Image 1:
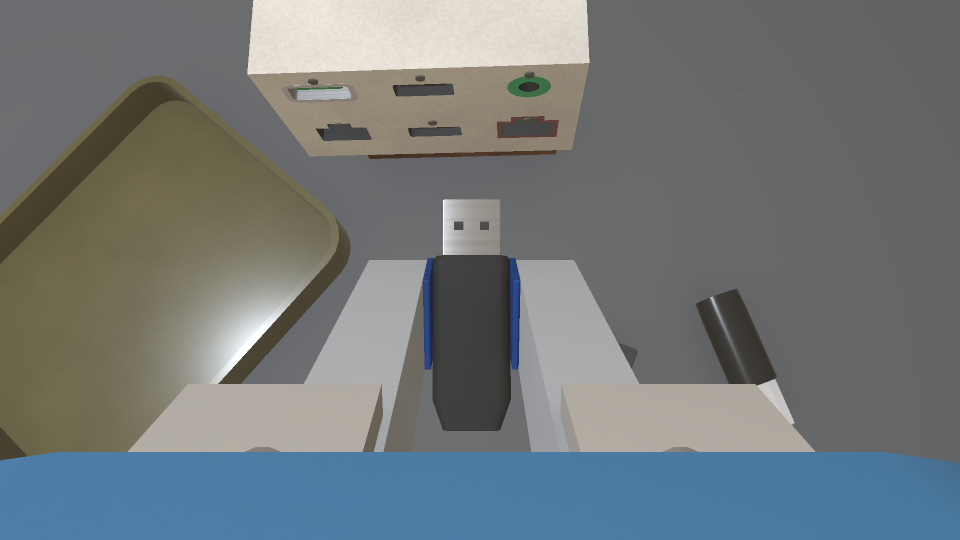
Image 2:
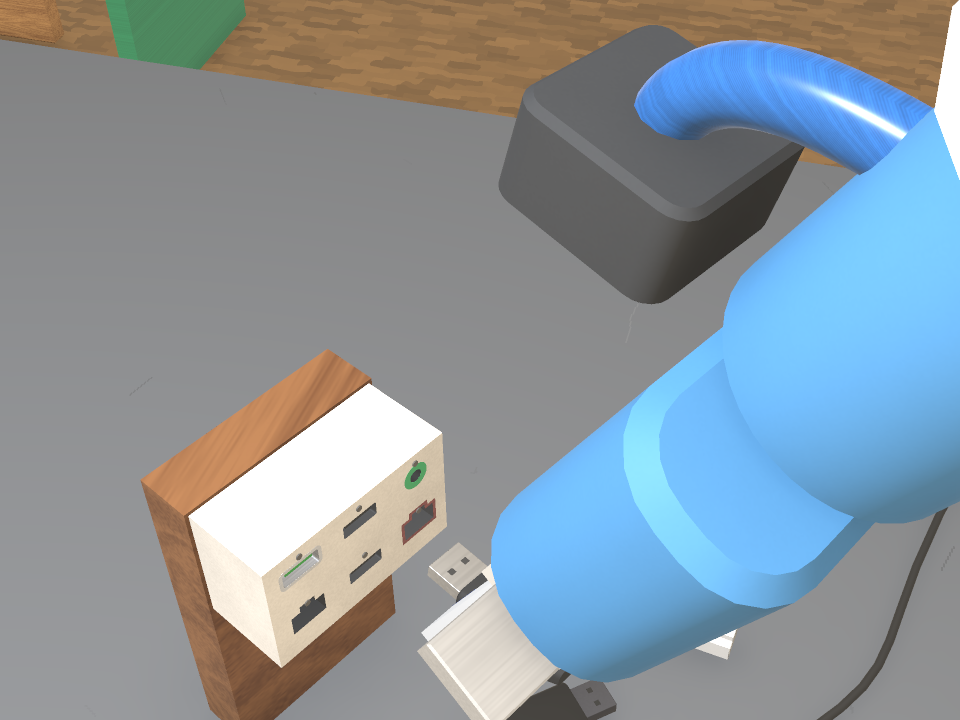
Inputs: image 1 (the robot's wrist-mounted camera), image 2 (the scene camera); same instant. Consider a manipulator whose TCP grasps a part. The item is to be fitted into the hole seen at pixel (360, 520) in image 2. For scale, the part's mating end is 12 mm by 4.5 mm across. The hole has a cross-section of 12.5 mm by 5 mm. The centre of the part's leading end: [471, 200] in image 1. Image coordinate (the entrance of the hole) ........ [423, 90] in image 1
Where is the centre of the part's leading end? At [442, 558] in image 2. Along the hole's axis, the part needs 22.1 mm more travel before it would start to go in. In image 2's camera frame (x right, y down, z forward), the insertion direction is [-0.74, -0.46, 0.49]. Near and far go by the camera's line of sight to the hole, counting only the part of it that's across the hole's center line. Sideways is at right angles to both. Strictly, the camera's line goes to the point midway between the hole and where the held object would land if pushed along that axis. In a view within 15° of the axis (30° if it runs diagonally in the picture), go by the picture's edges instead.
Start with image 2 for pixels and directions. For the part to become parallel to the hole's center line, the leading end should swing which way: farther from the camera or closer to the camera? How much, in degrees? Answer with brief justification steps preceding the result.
If it were straight, the part would be seen about 64° from end-on
It's seen about 70° from end-on
Its tail end leans 70 - 64 = 6° farther from the camera, so its leading end points closer to the camera
So: 6° farther

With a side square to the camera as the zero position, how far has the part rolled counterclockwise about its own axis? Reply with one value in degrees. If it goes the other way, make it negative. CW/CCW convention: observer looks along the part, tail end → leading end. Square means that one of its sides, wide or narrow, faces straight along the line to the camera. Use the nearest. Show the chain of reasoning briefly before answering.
Across its leading end, its midline runs from [427, 570] to [457, 546]
Square to the camera, that would run from [428, 575] to [456, 541]
So it's rolled about 30° clockwise
So: -30

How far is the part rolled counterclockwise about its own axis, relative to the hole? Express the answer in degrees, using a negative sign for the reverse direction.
-4

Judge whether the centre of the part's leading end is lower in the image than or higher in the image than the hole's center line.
Higher

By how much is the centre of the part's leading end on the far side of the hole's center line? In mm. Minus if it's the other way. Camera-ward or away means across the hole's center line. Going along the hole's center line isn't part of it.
10.6

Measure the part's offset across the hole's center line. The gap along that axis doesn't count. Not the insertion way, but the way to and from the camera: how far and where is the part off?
10.6 mm too far from the camera

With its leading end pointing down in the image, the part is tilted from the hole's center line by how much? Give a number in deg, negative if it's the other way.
-3

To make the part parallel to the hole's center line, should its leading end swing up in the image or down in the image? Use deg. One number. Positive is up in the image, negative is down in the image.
-3
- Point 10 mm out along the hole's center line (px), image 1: [422, 134]
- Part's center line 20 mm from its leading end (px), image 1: [471, 295]
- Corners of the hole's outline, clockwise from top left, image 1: [391, 85], [452, 83], [454, 94], [396, 96]
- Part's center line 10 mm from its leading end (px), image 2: [469, 580]
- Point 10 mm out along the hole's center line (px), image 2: [385, 539]
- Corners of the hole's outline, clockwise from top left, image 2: [342, 528], [375, 501], [376, 513], [344, 539]
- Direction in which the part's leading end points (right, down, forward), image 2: [-0.73, -0.54, 0.42]
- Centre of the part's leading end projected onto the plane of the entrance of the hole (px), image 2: [386, 516]
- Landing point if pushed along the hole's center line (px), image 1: [471, 104]

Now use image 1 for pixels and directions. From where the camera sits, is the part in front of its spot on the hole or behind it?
behind
